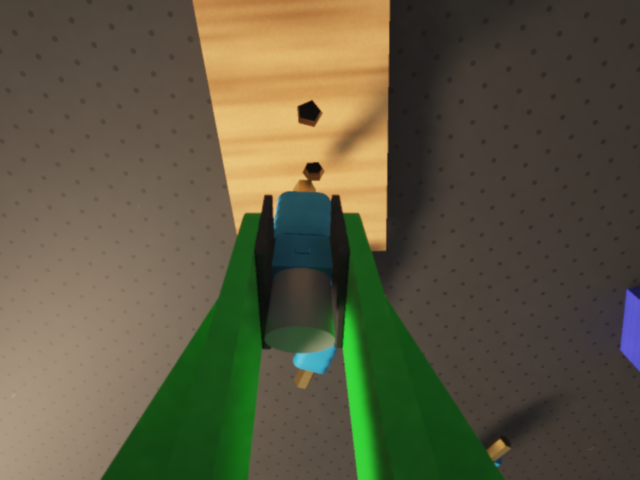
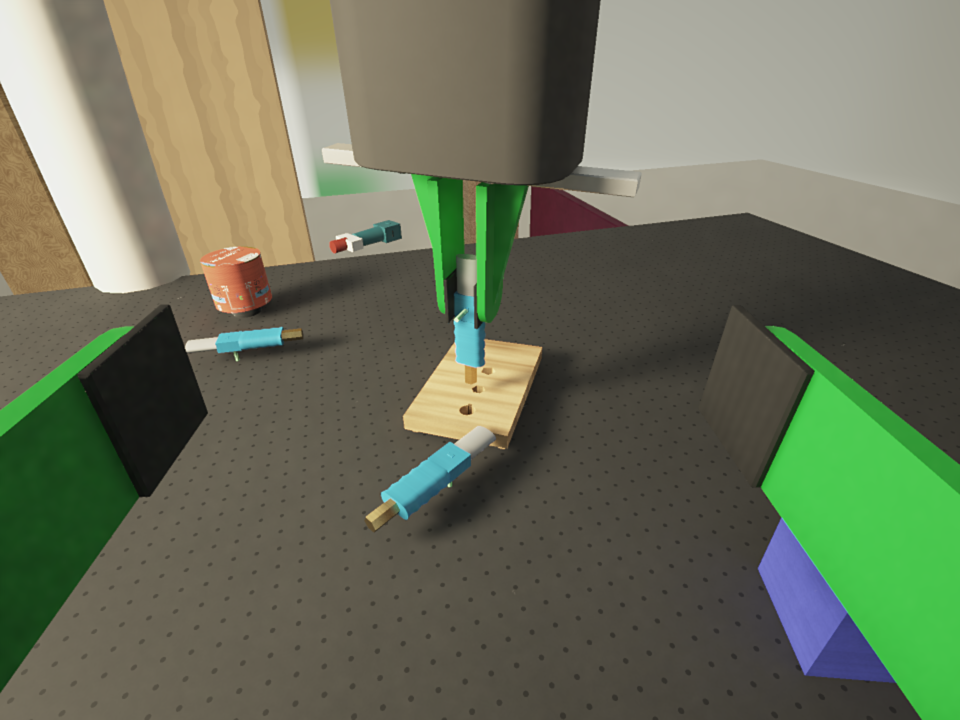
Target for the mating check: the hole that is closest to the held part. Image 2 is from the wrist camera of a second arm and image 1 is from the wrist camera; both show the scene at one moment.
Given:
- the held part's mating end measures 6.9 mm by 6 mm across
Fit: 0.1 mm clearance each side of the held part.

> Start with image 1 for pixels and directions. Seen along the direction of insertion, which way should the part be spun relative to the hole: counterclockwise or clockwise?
It should be spun counterclockwise.

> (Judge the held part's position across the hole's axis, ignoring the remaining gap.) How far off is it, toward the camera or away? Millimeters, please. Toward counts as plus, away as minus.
-3.2 mm

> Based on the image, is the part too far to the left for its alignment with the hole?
Yes
